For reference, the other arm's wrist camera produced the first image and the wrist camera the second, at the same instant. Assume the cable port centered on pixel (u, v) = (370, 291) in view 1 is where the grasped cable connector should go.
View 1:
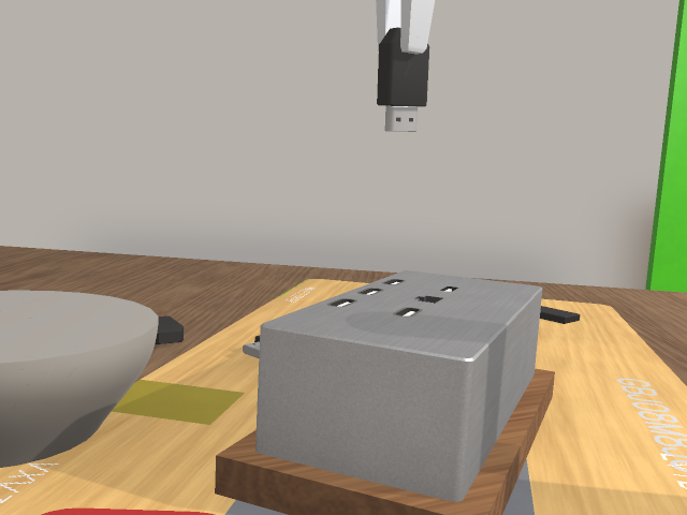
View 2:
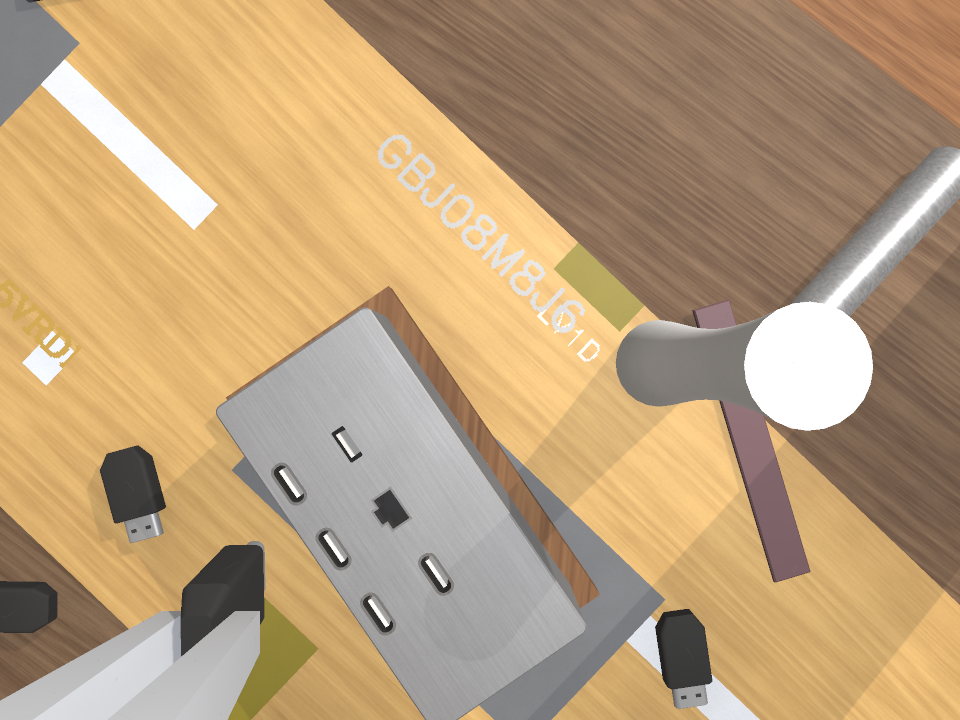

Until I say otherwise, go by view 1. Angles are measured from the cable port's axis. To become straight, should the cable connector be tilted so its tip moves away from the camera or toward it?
It should be tilted so its tip moves toward the camera.
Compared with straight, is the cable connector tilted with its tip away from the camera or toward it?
It's tilted with its tip away from the camera.
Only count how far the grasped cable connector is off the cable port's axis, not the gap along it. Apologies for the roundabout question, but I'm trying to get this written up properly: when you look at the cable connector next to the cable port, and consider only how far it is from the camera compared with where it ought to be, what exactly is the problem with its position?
It's too far from the camera
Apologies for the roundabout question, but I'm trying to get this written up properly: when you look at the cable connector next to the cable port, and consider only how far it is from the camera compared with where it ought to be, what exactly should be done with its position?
Move it closer to the camera
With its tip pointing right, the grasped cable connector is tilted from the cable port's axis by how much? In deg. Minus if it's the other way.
1
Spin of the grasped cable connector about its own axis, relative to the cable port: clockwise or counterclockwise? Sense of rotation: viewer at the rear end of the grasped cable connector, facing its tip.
clockwise
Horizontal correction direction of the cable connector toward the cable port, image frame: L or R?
L
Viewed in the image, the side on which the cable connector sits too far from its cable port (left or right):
Right
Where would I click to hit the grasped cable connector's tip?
x=400, y=131
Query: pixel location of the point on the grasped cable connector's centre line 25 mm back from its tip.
x=403, y=66
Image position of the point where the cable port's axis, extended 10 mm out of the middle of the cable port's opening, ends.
x=372, y=266
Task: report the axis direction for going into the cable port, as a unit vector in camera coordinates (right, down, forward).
[-0.06, 0.99, 0.14]
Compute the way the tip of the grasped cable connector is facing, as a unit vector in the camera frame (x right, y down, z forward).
[-0.03, 0.98, 0.21]
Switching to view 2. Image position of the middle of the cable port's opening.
x=333, y=549
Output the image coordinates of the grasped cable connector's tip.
x=255, y=567
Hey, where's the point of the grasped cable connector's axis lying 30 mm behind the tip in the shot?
x=212, y=623
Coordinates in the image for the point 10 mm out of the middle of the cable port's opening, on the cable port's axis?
x=326, y=557
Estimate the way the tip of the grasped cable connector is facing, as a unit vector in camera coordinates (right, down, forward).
[-0.05, -0.06, 1.00]
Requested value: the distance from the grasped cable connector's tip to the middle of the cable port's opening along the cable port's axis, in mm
62.8 mm
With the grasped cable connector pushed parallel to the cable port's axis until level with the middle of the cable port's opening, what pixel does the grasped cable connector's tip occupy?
x=317, y=510
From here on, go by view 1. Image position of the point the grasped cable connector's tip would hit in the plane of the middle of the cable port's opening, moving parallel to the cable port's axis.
x=390, y=287
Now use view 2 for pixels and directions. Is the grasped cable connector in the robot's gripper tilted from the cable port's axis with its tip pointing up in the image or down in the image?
up
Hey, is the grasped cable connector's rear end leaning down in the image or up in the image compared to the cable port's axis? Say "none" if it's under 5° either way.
none
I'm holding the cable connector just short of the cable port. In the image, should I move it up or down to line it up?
down
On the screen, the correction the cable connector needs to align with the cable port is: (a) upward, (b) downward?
(b) downward
